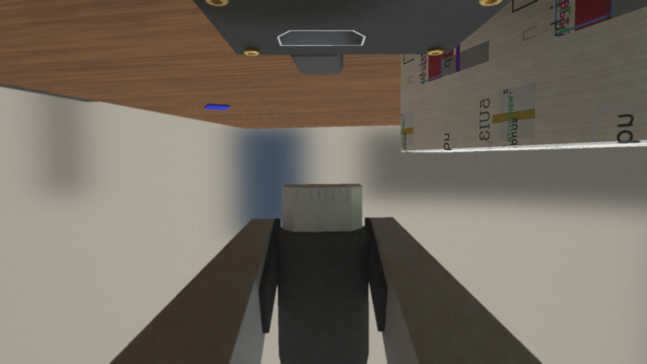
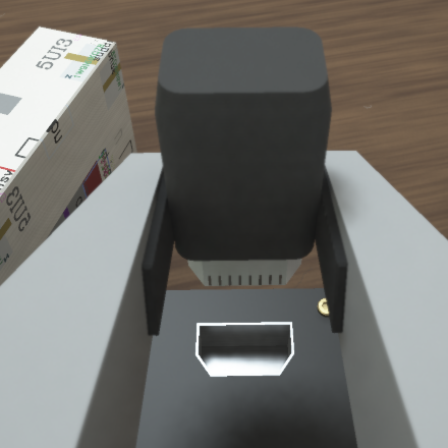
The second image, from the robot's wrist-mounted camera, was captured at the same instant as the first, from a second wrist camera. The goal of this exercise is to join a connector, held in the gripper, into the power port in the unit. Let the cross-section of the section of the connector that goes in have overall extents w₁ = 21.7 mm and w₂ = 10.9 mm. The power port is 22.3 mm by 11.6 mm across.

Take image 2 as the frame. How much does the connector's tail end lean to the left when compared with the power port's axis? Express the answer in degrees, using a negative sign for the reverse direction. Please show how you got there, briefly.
Leading end at (244, 260)
50 mm back along its center line: (242, 62)
If it were straight, that would be at (244, 63)
The difference has a component of 1.3 px to the left
At about 7.35 px/mm, that's 1.3 / 7.35 = 0.2 mm
Its tail end leans asin(0.2 / 50) = 0° that way
Answer: 0

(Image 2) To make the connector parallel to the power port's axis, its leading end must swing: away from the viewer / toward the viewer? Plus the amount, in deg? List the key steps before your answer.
If it were straight, the connector would be seen about 31° from end-on
It's seen about 31° from end-on
Its tail end leans 31 - 31 = 0°
Answer: 0°

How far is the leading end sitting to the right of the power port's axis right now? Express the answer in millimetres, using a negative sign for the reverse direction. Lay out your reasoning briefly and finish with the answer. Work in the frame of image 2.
Leading end at (244, 260), power port at (244, 348)
Gap along the axis ≈ 39.4 mm
Pushed straight in, it lands at (245, 348)
Its miss has a component of 0.3 px to the right
Scale that way ≈ 4.18 px/mm
Offset = 0.3 / 4.18 = 0.1 mm
Answer: 0.1

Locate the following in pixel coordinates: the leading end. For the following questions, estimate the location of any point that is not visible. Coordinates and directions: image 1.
(322, 185)

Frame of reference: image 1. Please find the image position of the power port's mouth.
(321, 38)

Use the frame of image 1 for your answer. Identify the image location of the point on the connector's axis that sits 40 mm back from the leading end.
(323, 328)

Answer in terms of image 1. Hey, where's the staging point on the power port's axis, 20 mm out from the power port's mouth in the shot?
(321, 113)

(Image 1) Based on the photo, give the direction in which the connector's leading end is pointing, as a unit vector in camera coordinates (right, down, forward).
[-0.01, -1.00, -0.06]

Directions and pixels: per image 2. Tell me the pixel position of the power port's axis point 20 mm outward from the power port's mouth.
(244, 308)

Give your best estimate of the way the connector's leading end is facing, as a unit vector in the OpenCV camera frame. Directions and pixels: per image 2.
[0.00, 0.73, 0.68]

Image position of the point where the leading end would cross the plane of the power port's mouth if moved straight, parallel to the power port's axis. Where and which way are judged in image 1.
(321, 38)
